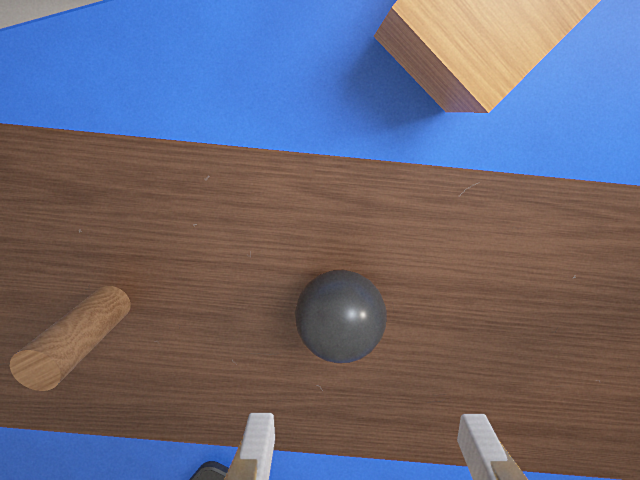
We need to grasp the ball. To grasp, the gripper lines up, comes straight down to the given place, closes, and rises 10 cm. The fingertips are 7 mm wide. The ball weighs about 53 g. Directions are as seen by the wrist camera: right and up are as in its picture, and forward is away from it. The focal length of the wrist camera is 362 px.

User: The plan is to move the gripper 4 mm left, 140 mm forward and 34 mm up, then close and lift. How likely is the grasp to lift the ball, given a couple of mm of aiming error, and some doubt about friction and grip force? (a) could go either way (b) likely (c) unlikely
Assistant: c

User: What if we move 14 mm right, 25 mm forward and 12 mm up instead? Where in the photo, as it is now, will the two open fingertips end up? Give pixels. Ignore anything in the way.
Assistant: [325, 349] and [471, 350]

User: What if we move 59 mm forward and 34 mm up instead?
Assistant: [291, 274] and [404, 274]
